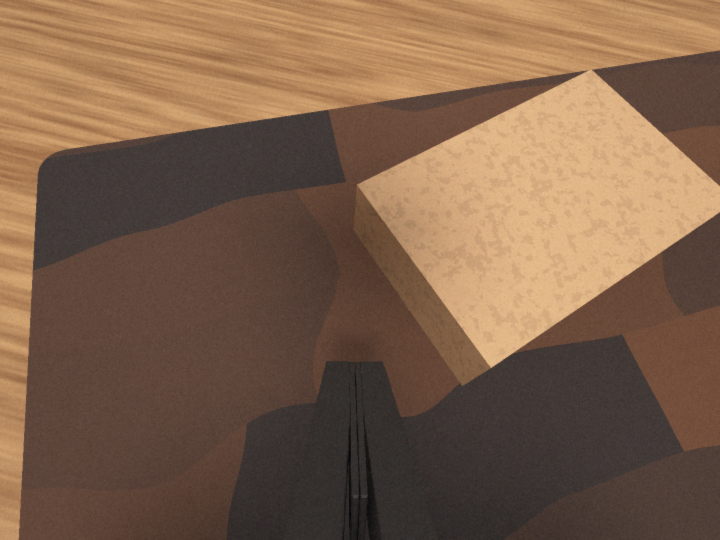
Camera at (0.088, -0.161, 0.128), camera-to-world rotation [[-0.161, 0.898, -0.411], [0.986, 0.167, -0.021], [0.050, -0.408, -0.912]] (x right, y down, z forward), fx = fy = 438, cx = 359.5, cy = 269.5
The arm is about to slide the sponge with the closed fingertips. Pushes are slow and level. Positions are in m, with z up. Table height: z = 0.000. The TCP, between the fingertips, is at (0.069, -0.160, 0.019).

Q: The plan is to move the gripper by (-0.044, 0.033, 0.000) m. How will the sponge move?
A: It slides along with almost no turn.

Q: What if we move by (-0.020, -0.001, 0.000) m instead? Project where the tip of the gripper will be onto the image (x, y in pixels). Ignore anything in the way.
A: (364, 308)

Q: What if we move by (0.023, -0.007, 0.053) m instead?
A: (273, 499)
